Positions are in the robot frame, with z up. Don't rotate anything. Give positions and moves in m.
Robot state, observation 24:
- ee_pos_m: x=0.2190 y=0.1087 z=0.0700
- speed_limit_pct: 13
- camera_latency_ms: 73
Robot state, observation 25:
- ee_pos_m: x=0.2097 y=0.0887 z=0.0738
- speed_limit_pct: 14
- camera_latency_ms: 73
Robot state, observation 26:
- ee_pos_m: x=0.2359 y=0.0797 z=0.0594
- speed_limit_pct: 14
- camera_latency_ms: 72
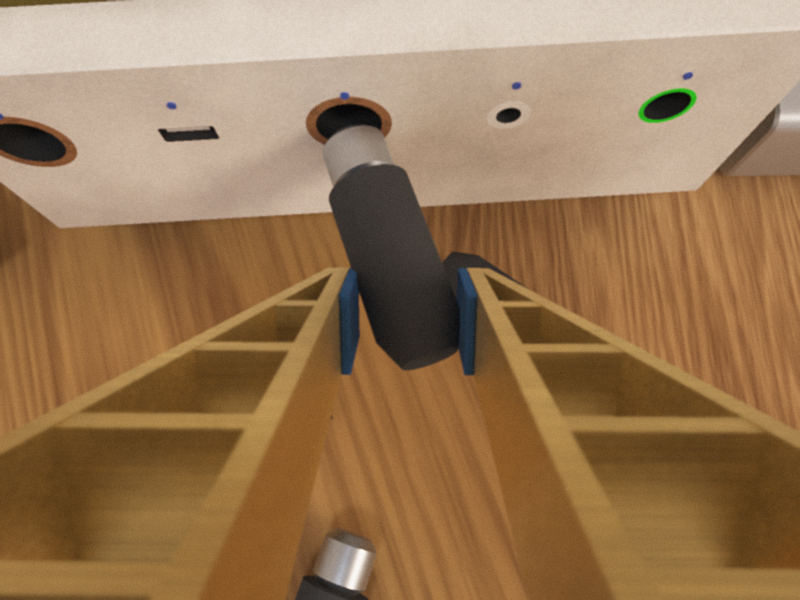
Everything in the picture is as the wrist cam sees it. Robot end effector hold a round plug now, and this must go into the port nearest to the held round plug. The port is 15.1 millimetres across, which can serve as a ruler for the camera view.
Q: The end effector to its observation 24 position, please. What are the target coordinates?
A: x=0.2190 y=0.1087 z=0.0700

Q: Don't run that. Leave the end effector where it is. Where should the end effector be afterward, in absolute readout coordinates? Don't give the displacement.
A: x=0.2359 y=0.0797 z=0.0594
